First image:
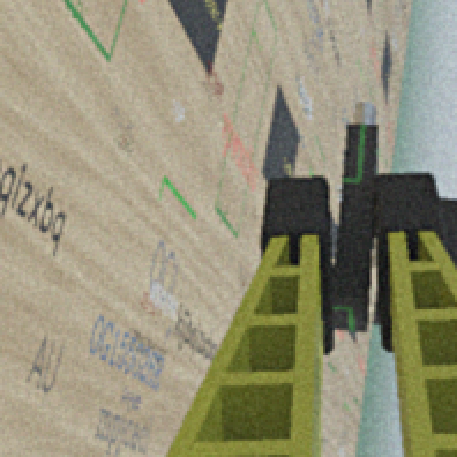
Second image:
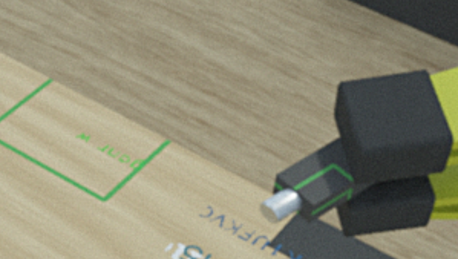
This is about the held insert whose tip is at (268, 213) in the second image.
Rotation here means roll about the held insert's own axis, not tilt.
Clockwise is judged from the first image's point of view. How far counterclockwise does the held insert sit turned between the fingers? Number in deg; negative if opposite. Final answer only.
0
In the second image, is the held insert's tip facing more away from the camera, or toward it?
toward
